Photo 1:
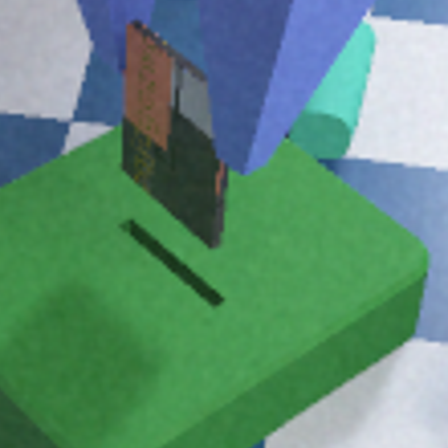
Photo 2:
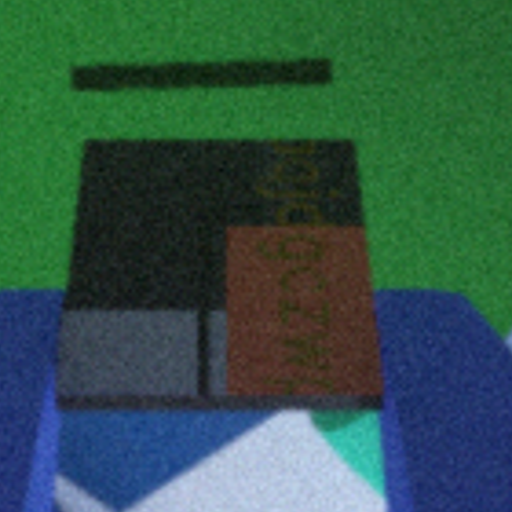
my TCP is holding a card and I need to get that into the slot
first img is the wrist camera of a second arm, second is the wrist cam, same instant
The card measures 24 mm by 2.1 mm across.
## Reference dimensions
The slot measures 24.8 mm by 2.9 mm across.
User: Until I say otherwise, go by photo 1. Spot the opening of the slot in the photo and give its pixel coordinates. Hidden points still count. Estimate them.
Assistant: [171, 261]
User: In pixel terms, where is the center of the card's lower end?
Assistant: [170, 207]
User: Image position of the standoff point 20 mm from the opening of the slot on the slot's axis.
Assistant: [177, 175]
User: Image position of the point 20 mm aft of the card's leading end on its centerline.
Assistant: [176, 117]
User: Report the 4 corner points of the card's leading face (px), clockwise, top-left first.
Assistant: [120, 170], [130, 165], [221, 246], [211, 251]
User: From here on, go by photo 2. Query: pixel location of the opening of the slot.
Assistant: [201, 75]
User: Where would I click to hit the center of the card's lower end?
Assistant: [219, 147]
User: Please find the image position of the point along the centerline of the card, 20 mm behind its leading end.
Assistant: [219, 295]
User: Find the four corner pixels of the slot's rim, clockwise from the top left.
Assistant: [69, 65], [333, 58], [332, 84], [71, 91]
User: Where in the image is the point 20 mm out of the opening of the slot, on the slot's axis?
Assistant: [199, 204]
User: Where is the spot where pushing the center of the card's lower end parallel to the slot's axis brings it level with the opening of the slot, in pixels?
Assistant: [219, 78]
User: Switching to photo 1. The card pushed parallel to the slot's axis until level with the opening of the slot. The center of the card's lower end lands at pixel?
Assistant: [166, 255]
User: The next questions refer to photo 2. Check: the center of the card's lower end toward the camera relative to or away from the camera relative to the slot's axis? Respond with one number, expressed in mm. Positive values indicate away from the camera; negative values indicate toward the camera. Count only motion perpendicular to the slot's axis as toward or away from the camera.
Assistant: 0.3
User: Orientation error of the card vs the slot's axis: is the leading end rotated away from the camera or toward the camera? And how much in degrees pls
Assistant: 0.0°
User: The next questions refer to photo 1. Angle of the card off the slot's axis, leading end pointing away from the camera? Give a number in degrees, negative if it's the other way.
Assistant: 0.0
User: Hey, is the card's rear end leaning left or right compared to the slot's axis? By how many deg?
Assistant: 0.0°
